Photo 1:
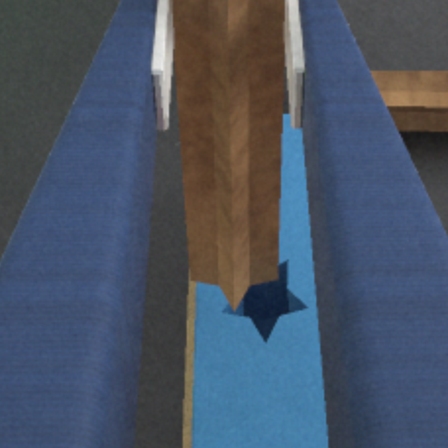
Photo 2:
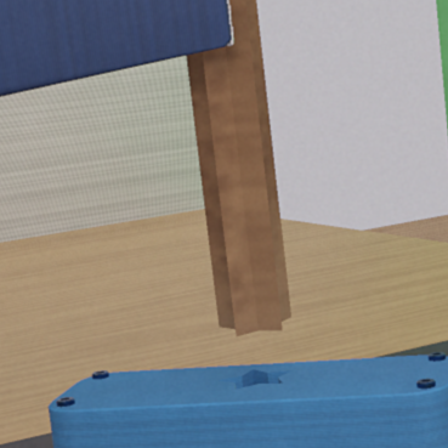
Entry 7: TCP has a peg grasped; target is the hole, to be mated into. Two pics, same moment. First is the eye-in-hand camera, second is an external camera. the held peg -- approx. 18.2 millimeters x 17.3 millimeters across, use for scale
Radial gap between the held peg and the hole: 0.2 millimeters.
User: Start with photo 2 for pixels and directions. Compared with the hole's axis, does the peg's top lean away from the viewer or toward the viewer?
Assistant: toward
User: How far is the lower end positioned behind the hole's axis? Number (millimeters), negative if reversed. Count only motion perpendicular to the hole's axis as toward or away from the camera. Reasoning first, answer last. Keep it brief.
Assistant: Photo 2: lower end at (256, 325), hole at (256, 378)
Photo 1: lower end at (234, 266), hole at (263, 296)
Let g be the gap along the axis, d the offset away from photo 2's camera, and s the offset to the right in photo 2
s ≈ 1.5 mm
In photo 2 it looks 13.0 mm out along the axis: 0.97 g + 0.24 d = 13.0
In photo 1 it looks -5.5 mm across the axis (right is positive): -0.98 d - 0.18 s = -5.5
Solving: g = 12.1 mm, d = 5.3 mm
=> 5.3
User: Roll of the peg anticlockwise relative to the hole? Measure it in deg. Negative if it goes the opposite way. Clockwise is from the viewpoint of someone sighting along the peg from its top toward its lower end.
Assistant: 0
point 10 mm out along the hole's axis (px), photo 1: (260, 270)
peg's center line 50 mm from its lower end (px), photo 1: (230, 105)
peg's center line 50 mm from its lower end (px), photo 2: (233, 124)
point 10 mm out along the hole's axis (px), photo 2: (251, 338)
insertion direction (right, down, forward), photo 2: [0.10, 0.98, 0.14]
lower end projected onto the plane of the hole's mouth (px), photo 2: (261, 372)
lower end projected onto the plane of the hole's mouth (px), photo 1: (238, 297)
